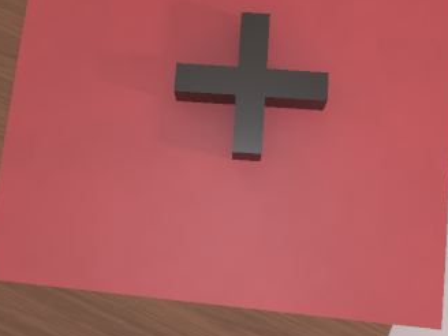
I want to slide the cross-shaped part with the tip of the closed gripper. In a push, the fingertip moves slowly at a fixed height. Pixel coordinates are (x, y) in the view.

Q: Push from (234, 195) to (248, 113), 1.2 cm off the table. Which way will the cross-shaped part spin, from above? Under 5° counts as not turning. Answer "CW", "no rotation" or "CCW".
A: no rotation
